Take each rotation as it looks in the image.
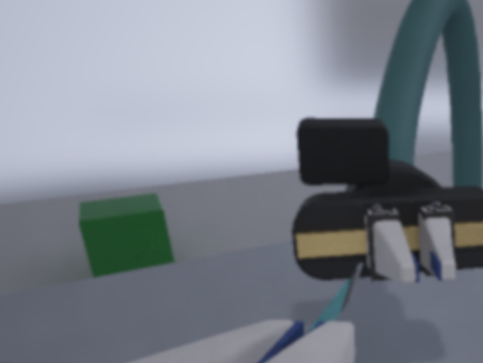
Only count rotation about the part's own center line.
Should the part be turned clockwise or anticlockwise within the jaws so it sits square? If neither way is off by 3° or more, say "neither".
Anticlockwise

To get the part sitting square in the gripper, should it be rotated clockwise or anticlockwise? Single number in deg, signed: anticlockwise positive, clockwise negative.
18
